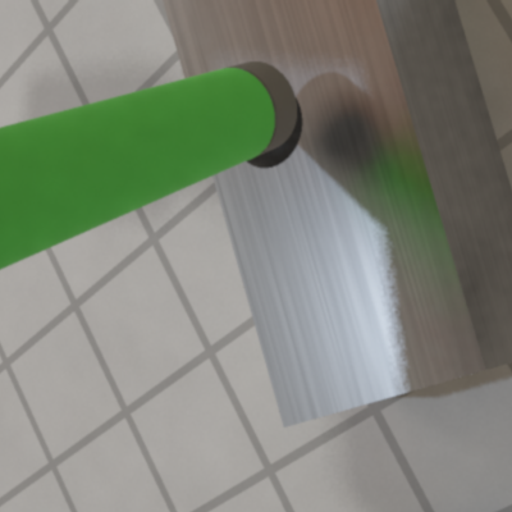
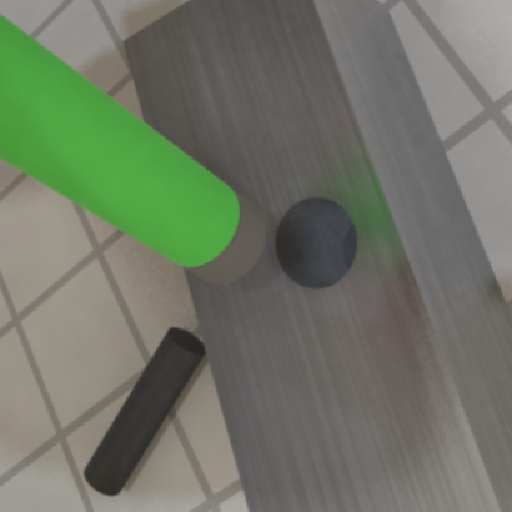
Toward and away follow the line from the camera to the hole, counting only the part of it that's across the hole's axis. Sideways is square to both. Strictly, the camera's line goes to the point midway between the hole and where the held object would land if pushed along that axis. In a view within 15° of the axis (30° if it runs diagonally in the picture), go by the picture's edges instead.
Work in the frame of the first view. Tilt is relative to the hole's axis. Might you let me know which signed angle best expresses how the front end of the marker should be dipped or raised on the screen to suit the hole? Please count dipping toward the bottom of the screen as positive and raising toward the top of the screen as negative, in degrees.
+17°
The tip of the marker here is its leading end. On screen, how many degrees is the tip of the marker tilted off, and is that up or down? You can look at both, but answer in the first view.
17°, up
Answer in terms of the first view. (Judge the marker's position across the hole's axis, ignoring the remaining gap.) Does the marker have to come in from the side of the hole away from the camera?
No
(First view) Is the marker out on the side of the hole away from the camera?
No
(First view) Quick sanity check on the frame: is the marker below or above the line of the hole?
Above
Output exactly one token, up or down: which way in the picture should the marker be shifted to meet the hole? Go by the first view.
down
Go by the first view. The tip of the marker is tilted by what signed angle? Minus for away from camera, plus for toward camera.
-8°
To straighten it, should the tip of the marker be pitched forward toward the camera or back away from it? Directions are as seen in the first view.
The tip should be pitched forward toward the camera.
